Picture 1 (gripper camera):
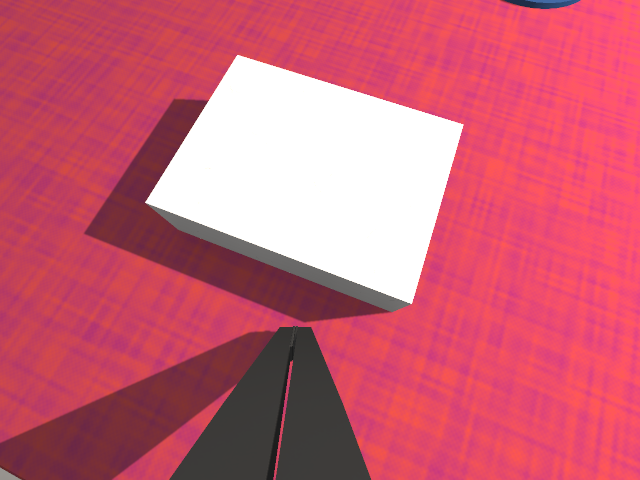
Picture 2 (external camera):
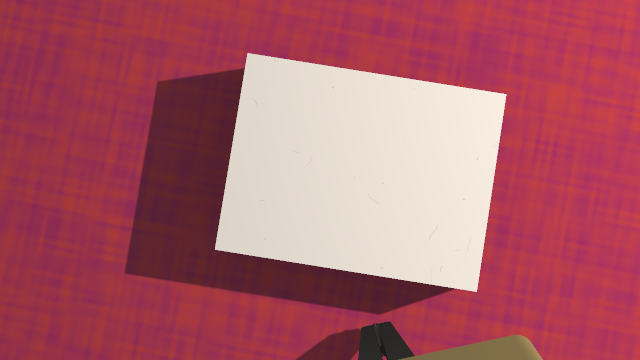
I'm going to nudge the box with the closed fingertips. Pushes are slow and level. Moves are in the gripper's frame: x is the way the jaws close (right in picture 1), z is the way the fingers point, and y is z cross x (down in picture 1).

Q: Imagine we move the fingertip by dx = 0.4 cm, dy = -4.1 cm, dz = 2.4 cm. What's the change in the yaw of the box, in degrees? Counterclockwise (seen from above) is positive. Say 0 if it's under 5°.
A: 0

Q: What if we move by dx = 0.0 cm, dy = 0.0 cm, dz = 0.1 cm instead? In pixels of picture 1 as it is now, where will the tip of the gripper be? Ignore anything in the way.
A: [295, 331]

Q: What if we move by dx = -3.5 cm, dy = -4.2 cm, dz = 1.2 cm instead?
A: [221, 235]
